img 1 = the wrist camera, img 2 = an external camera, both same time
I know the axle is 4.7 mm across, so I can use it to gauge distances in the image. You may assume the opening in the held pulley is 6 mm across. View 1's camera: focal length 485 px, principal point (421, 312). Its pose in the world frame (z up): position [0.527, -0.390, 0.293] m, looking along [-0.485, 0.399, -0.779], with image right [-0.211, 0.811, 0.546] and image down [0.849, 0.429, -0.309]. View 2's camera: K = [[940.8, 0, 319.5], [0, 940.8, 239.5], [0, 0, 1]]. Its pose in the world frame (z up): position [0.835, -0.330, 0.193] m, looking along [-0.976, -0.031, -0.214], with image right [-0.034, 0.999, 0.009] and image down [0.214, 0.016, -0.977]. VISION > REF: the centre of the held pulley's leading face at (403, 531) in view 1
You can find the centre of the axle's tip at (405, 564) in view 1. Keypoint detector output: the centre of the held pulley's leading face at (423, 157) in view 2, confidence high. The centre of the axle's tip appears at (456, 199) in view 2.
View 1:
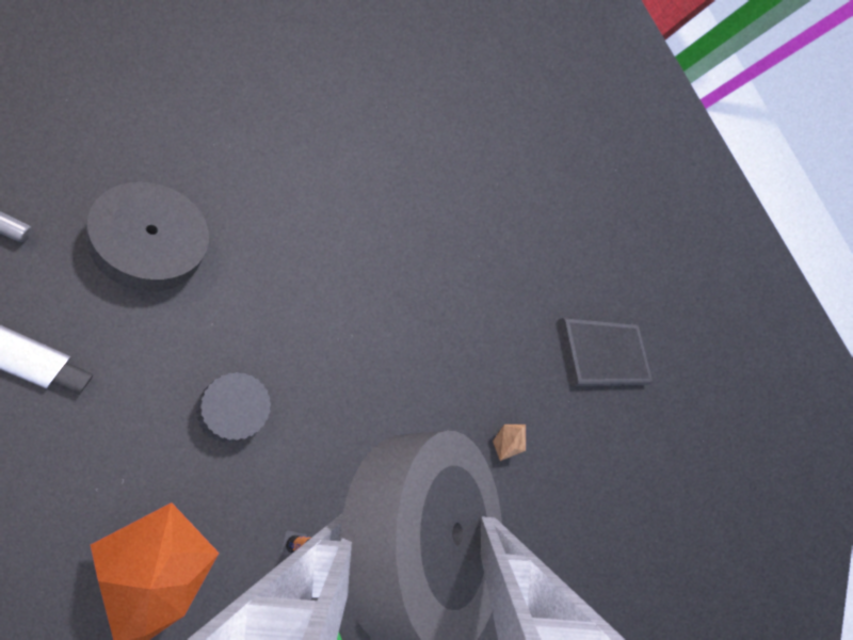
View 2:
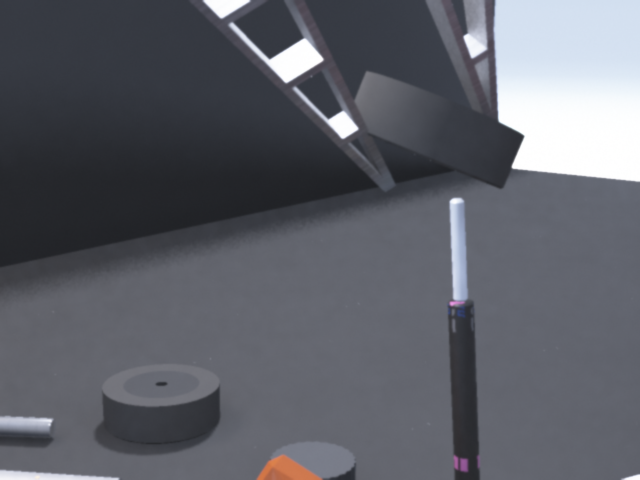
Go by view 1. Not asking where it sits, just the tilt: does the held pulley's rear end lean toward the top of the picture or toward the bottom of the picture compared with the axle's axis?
up
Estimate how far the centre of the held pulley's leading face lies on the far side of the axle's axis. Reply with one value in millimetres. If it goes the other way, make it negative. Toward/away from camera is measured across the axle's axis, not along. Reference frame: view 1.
-9.2
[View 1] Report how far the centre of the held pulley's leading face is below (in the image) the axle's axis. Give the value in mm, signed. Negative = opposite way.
-9.4
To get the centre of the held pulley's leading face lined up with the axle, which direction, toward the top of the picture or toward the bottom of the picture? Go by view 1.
down
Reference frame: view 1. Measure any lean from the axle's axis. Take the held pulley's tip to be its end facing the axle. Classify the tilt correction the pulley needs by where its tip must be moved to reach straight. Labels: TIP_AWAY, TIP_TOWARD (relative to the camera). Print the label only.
TIP_AWAY
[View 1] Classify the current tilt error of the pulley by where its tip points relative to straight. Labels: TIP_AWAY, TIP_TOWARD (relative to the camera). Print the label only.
TIP_TOWARD
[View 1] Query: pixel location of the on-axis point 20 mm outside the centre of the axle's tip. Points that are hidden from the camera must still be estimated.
(436, 570)
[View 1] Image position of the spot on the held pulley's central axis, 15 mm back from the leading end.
(444, 533)
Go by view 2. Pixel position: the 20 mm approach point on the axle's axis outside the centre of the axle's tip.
(454, 139)
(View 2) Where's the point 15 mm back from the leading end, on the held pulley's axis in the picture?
(440, 116)
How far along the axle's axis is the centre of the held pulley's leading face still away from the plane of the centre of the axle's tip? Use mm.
13.6 mm
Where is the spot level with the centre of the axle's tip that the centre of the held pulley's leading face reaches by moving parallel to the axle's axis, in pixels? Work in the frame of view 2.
(424, 196)
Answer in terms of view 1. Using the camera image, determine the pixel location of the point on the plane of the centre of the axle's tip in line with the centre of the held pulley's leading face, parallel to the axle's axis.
(385, 530)
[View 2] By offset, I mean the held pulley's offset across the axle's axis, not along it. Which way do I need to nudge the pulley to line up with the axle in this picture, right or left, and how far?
Right, 10.8 mm
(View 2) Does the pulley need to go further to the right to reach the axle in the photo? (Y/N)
Y
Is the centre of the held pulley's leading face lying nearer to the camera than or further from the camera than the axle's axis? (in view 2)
further
